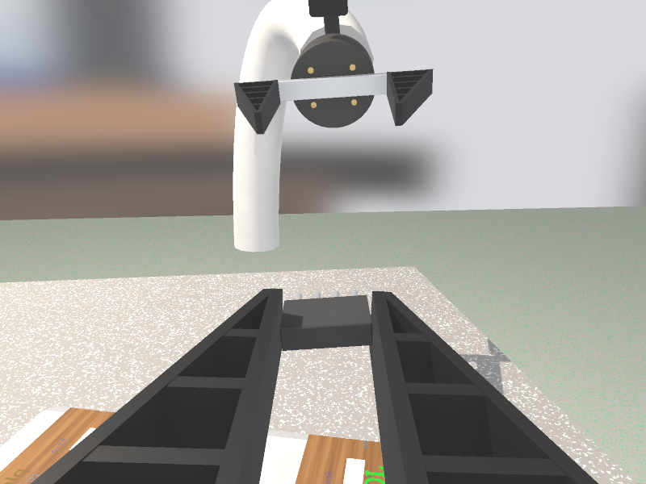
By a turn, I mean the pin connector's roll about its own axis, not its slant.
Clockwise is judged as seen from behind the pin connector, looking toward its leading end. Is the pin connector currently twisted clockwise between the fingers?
No
